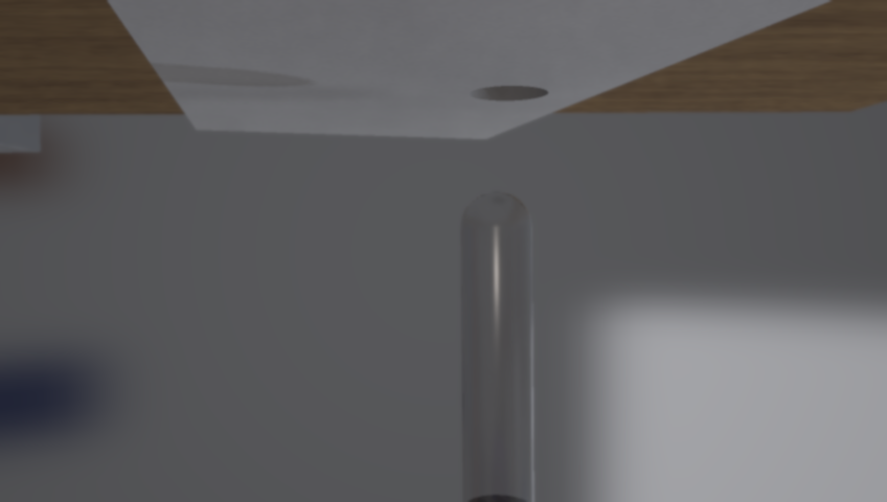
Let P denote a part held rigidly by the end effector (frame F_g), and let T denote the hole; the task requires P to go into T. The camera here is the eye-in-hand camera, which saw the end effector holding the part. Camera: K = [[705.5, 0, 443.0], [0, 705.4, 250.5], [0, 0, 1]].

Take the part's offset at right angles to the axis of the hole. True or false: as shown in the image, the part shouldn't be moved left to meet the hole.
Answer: True
